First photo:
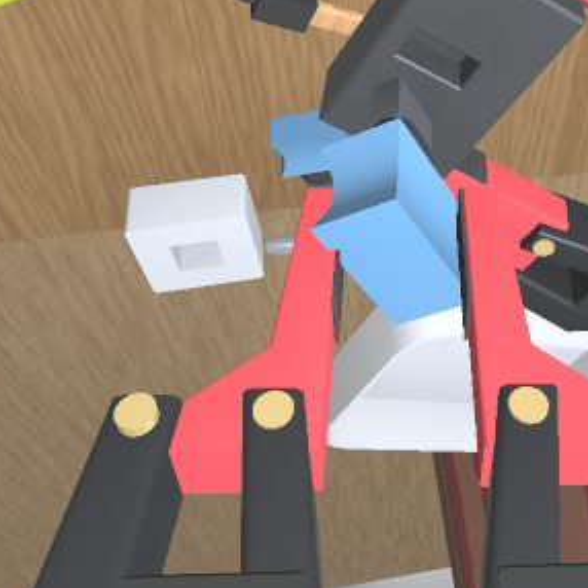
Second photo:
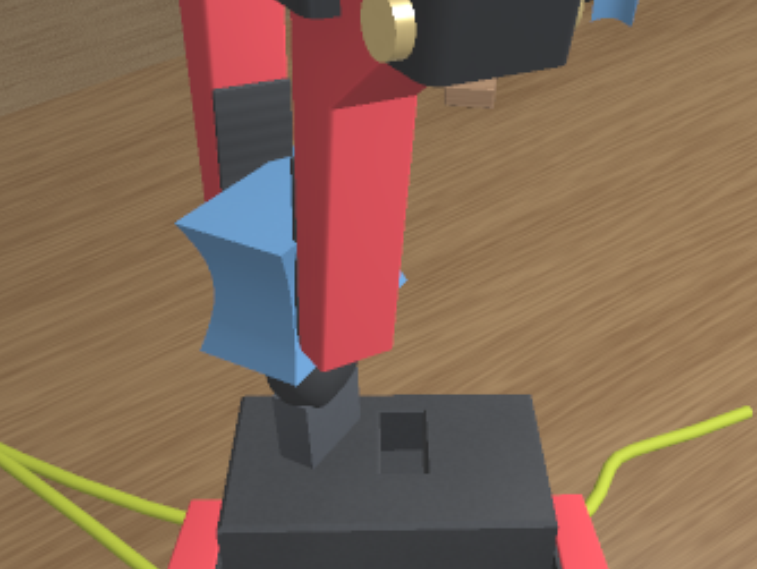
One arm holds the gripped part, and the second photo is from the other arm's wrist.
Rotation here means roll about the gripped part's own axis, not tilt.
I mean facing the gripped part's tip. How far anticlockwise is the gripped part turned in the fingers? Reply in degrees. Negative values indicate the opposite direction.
-28

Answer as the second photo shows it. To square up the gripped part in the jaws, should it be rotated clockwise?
yes

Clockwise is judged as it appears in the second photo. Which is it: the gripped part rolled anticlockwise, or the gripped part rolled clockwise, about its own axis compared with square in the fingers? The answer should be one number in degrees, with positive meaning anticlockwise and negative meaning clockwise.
+28

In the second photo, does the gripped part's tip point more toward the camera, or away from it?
away
